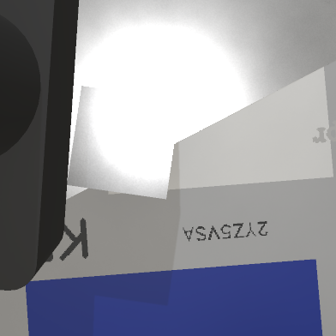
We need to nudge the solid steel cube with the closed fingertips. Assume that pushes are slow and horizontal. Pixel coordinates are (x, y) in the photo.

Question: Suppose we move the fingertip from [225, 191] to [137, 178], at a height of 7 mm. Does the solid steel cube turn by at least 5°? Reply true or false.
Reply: true
